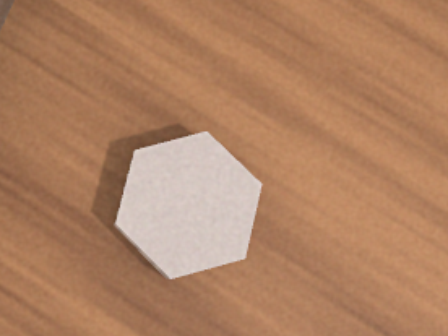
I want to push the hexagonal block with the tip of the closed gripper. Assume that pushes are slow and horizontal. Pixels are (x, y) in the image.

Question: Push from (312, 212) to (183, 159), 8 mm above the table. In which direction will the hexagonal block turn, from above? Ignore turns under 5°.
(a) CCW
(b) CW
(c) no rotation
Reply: a
